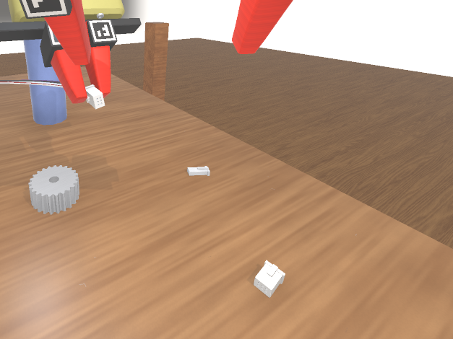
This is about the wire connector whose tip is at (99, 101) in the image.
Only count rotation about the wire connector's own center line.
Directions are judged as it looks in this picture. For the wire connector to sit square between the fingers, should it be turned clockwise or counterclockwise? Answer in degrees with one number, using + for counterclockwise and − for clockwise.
-11

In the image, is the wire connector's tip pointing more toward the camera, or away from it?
toward

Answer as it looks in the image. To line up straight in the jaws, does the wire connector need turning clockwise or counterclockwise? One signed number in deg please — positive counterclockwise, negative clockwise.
-11
